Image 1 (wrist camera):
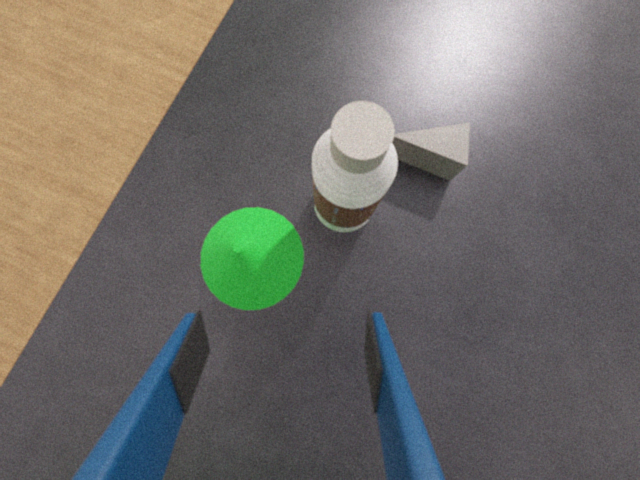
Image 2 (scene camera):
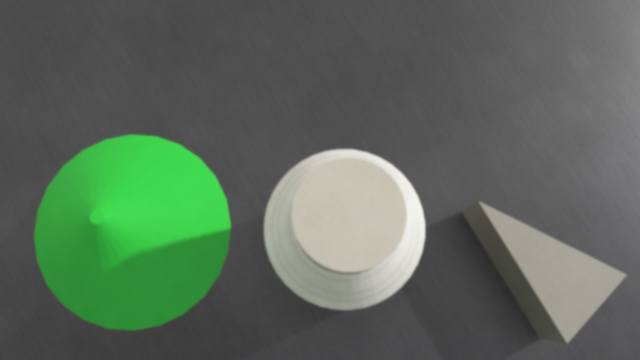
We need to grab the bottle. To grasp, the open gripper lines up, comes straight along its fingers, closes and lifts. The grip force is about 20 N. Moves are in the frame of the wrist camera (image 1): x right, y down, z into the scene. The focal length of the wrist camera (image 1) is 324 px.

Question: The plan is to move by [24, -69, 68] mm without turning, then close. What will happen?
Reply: It's held firmly, and lifts cleanly.

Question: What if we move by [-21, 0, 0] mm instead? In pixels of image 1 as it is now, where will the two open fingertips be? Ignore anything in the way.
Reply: [135, 330] and [294, 330]

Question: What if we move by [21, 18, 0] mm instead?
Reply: [275, 392] and [435, 392]
